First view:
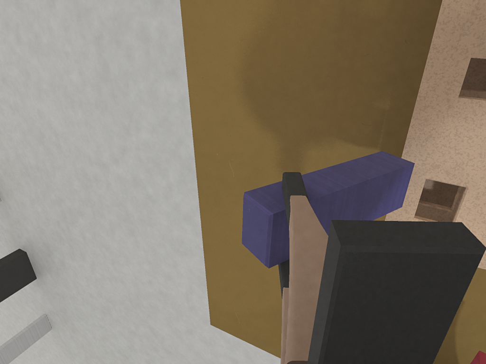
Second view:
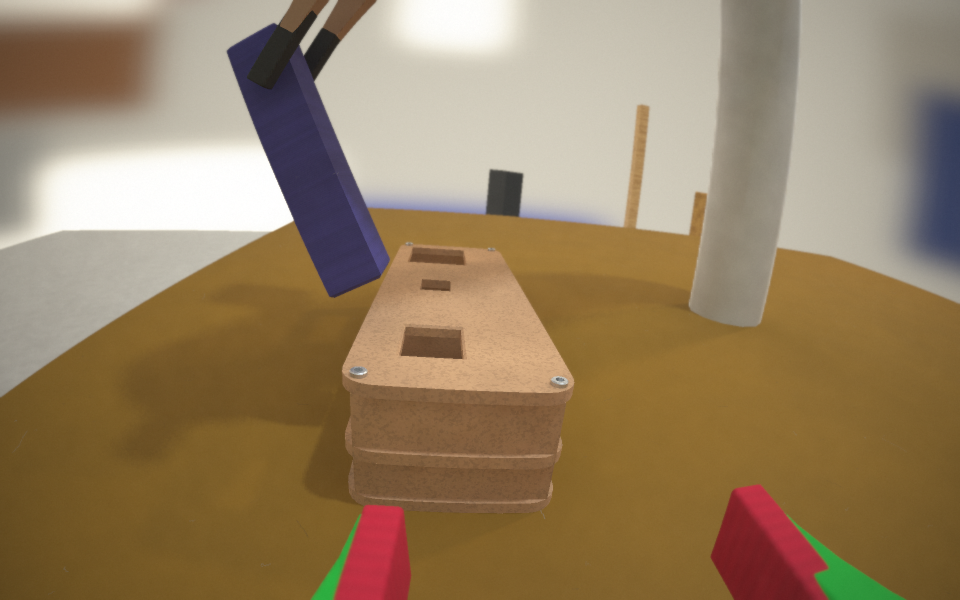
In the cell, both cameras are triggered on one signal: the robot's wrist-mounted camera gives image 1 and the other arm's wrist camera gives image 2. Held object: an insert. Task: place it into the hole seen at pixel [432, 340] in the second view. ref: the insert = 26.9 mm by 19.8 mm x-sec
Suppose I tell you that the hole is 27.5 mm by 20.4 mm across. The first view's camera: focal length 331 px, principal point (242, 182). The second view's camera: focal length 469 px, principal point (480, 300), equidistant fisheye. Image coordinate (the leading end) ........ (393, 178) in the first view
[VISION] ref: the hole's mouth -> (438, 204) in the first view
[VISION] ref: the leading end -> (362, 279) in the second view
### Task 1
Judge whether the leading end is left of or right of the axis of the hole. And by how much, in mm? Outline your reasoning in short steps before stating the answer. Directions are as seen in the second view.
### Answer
Leading end at (362, 279), hole at (432, 340)
Gap along the axis ≈ 15.0 mm
Pushed straight in, it lands at (362, 318)
Its miss has a component of 70.4 px left
Scale that way ≈ 2.8 px/mm
Offset = 70.4 / 2.8 = 25.1 mm
Answer: left, 25.1 mm
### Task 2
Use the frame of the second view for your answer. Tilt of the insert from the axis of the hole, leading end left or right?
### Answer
right
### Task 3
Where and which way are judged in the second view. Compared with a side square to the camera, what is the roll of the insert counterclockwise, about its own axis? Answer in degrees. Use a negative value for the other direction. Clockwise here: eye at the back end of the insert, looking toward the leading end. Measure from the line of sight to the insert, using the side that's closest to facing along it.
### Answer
-15
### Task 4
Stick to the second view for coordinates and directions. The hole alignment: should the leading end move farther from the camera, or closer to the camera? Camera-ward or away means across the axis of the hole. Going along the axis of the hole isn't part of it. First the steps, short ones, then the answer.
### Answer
The second view: leading end at (362, 279), hole at (432, 340)
The first view: leading end at (393, 178), hole at (438, 204)
Let g be the gap along the axis, d the offset away from the second view's camera, and s the offset to the right in the second view
s ≈ -25.1 mm
In the second view it looks 20.2 mm out along the axis: 0.93 g + 0.37 d + 0.03 s = 20.2
In the first view it looks -12.4 mm out along the axis: 0.46 g - 0.88 d + 0.1 s = -12.4
Solving: g = 14.9 mm, d = 19.1 mm
Answer: closer
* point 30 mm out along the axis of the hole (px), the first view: (436, 230)
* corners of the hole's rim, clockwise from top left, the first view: (425, 179), (466, 188), (450, 228), (413, 218)
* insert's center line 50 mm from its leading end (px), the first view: (332, 201)
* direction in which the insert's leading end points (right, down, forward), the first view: [0.83, -0.23, 0.51]
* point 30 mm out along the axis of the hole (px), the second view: (437, 252)
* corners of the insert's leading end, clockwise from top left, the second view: (348, 281), (388, 264), (379, 278), (334, 297)
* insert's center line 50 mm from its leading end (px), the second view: (307, 154)
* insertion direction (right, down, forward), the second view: [-0.09, 0.96, 0.28]
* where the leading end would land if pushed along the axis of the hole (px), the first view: (396, 168)
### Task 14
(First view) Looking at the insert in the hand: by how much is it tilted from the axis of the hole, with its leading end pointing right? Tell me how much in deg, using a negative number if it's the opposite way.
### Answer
+27
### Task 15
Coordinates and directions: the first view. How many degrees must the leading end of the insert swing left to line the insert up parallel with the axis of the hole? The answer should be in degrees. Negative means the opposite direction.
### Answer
+27
